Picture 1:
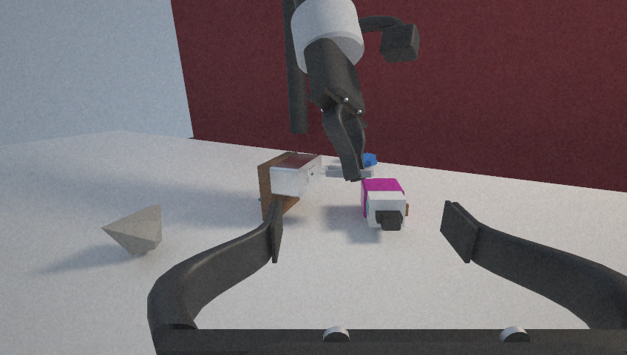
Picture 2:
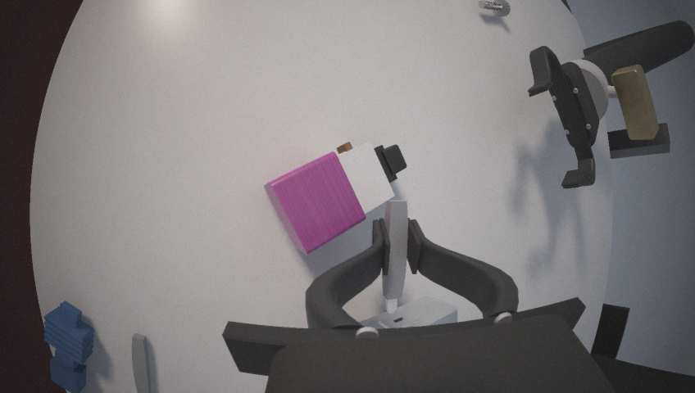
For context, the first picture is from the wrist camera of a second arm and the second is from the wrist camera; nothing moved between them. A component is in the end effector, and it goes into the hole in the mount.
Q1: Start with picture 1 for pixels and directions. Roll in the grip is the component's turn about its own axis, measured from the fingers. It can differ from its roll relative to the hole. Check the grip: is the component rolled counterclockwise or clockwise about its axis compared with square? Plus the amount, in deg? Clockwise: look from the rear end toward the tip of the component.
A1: Hard to tell from this view: somewhere between 22.0 degrees clockwise and 23.0 degrees counterclockwise. A closer look or another angle would help.
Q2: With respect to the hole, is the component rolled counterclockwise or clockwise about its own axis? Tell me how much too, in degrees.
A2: Hard to tell from this view: probably between 22.0 degrees clockwise and 22.0 degrees counterclockwise. A closer look or another angle would help.
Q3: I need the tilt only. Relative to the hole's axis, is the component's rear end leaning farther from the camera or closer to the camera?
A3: Closer
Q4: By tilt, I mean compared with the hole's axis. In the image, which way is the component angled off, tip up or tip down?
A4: Tip down
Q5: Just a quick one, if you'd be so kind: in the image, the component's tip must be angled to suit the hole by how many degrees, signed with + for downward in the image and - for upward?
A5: -3.9°
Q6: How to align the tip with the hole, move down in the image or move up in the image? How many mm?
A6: Down, 1 mm
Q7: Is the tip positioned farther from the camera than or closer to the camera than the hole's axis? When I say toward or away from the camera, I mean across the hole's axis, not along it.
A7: Farther
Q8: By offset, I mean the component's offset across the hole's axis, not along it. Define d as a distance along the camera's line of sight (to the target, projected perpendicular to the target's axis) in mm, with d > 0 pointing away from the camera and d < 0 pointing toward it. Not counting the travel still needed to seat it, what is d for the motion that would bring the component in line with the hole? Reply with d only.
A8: -4
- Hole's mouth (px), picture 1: (312, 173)
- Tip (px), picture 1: (319, 173)
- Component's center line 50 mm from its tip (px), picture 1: (367, 173)
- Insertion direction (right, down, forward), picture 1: [-0.92, -0.09, 0.37]
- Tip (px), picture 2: (390, 313)
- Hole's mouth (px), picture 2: (398, 319)
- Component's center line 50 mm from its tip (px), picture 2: (396, 212)
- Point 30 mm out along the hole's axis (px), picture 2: (392, 264)
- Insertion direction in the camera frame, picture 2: [0.15, 0.99, 0.03]
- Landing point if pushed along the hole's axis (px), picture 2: (391, 322)
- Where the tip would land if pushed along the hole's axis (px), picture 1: (313, 172)
